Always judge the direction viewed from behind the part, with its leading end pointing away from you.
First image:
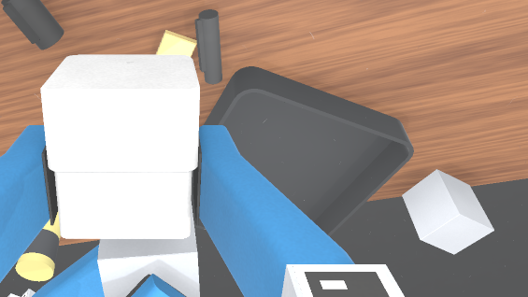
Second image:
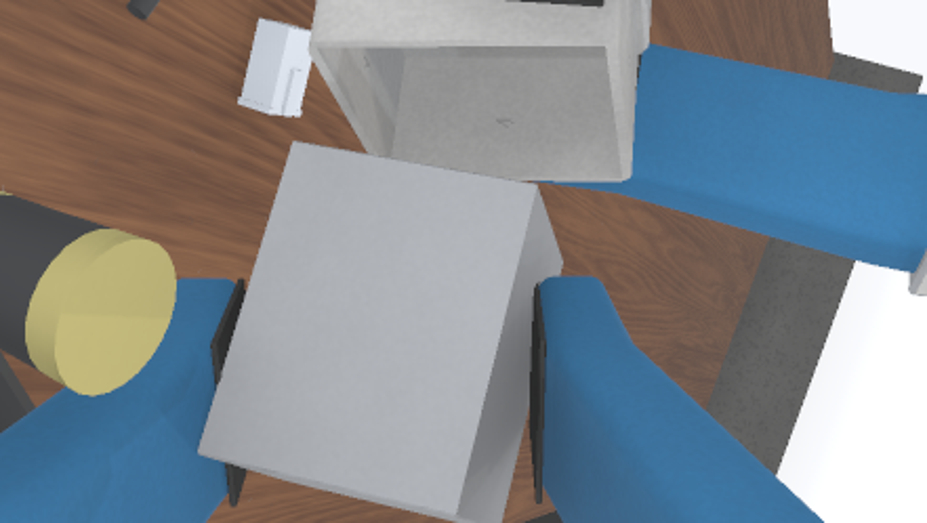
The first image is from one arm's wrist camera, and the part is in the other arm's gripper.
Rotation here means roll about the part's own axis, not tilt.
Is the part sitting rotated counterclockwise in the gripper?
Yes
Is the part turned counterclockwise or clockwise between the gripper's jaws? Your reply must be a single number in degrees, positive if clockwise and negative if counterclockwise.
-10
